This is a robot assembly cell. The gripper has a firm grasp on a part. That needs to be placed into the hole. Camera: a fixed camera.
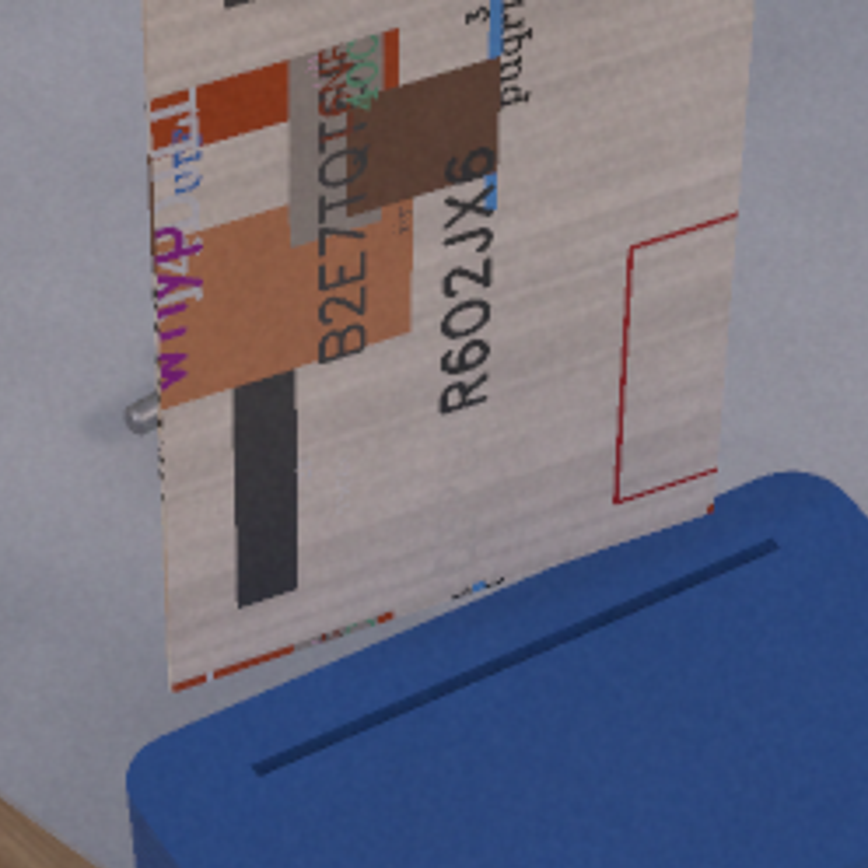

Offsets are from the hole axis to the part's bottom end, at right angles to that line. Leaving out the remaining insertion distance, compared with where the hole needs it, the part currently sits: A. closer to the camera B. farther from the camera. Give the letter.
A
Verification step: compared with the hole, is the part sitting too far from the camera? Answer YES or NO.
NO
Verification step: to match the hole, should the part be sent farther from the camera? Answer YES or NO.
YES
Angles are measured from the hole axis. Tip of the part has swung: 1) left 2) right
1
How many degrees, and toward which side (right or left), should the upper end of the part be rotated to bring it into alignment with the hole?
2° to the left
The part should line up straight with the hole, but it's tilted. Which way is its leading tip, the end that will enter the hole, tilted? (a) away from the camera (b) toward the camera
b
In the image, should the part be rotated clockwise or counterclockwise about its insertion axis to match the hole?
counterclockwise
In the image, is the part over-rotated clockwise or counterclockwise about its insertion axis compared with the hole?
clockwise
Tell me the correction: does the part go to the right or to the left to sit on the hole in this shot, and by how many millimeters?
To the right, 7 millimeters
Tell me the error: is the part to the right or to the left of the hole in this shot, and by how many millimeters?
To the left, 7 millimeters
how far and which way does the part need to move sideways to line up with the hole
7 mm right
